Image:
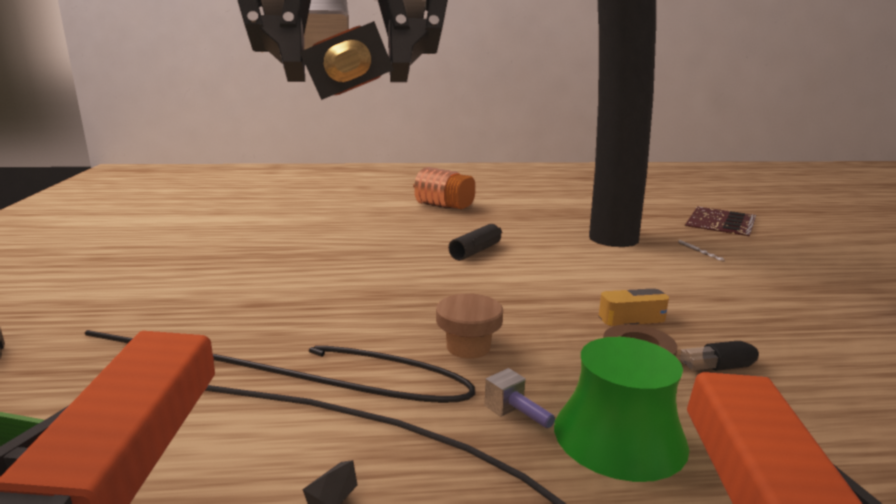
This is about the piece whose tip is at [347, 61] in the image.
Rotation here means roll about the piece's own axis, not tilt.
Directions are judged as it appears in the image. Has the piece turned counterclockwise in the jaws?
yes
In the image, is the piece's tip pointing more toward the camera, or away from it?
toward
